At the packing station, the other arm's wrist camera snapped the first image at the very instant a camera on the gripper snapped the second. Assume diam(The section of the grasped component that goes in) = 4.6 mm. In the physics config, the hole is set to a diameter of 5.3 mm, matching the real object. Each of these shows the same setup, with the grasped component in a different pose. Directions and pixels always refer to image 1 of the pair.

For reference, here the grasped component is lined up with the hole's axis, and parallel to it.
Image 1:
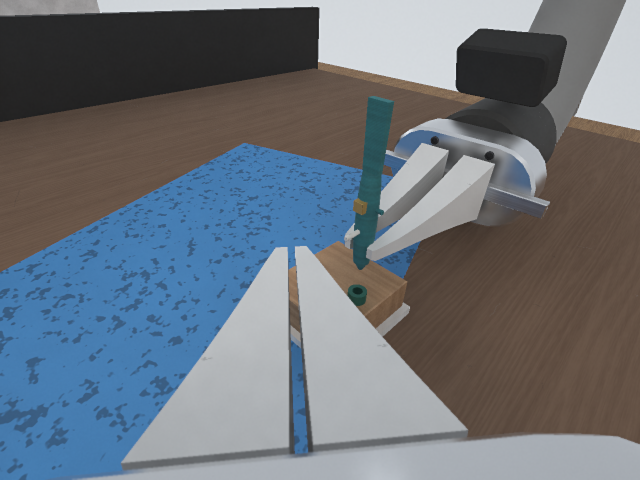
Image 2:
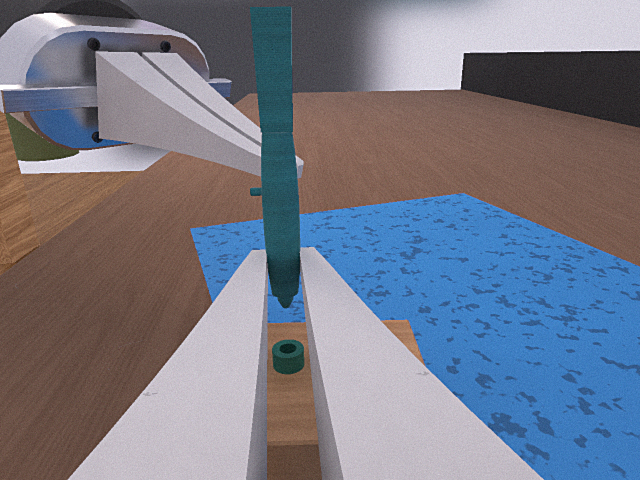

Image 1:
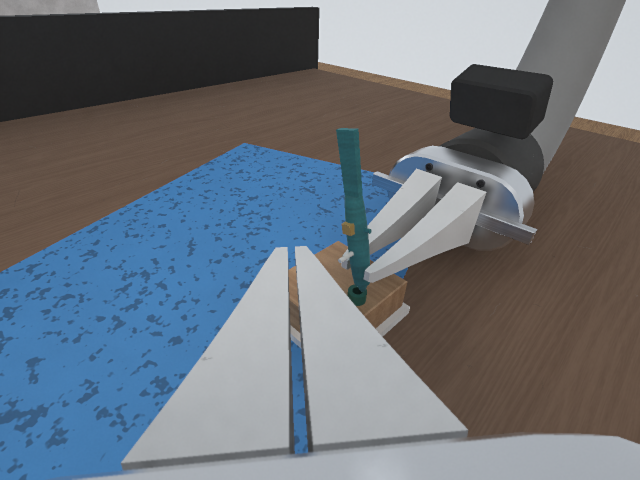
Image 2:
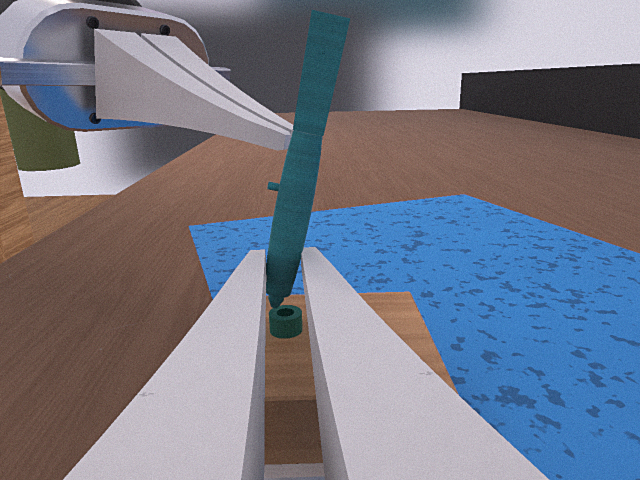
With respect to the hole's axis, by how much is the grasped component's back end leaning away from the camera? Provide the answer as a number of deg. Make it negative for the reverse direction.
7

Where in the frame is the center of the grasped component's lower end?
(362, 290)

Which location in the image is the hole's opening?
(357, 290)

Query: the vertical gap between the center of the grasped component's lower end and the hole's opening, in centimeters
0.2

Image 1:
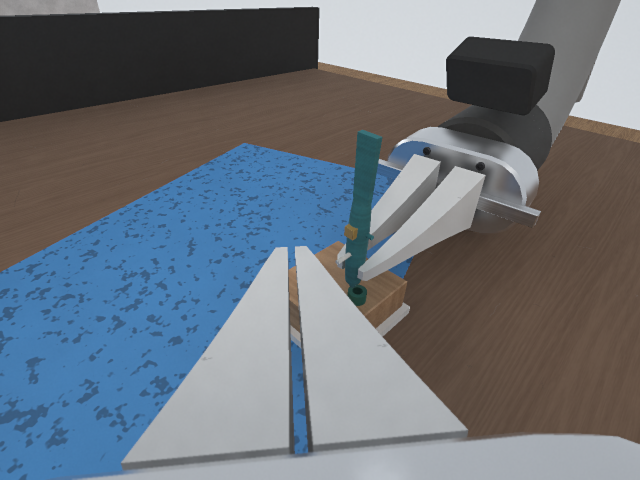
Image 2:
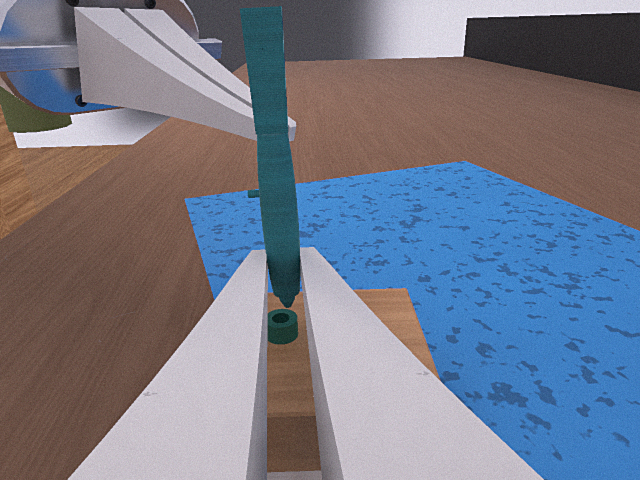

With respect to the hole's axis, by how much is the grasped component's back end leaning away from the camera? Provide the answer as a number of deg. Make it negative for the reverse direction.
-2

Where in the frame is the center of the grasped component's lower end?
(352, 286)

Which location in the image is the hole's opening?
(357, 290)

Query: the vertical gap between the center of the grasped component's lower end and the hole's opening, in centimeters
0.3

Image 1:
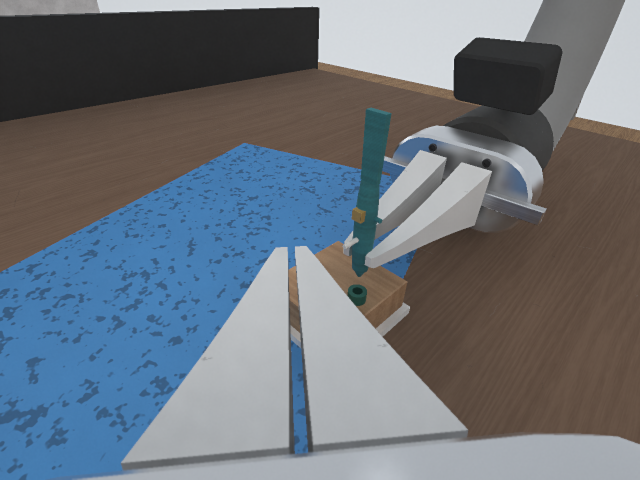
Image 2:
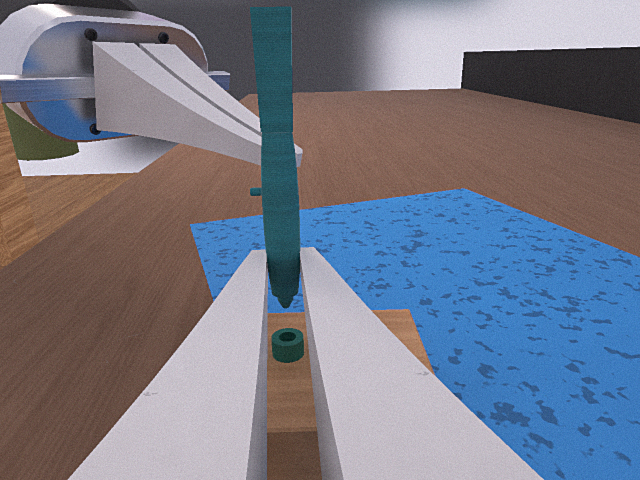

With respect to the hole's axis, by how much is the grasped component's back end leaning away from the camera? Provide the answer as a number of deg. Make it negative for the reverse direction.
0

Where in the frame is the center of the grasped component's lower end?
(359, 275)

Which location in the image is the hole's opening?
(357, 290)

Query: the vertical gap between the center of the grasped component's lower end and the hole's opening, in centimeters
1.0

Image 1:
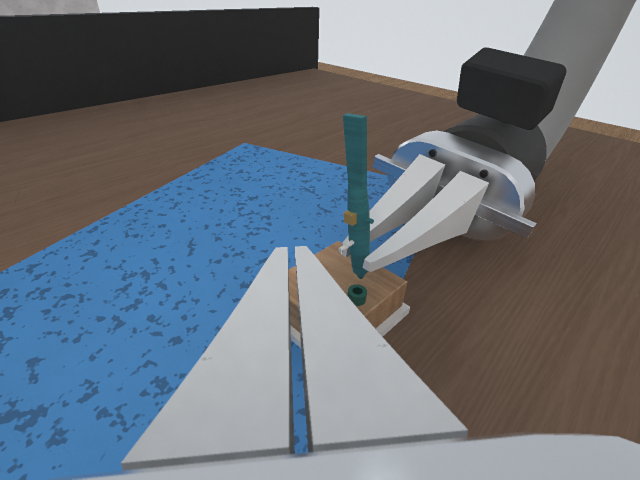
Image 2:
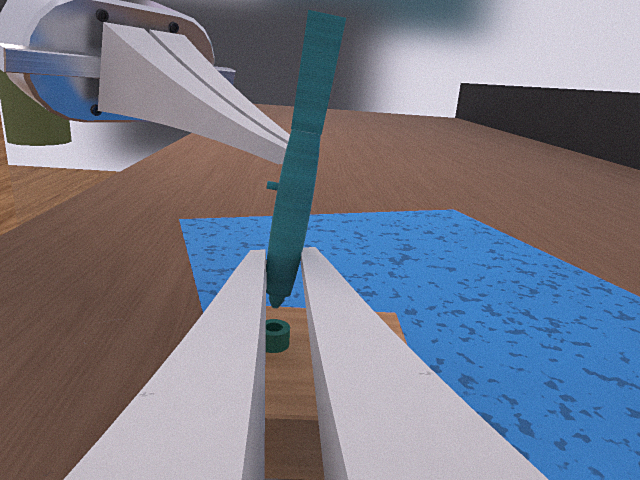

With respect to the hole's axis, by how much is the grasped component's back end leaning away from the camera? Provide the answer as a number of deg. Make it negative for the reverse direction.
2

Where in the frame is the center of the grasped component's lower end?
(360, 277)

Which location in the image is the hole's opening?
(357, 290)

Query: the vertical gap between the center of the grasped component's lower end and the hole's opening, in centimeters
0.8
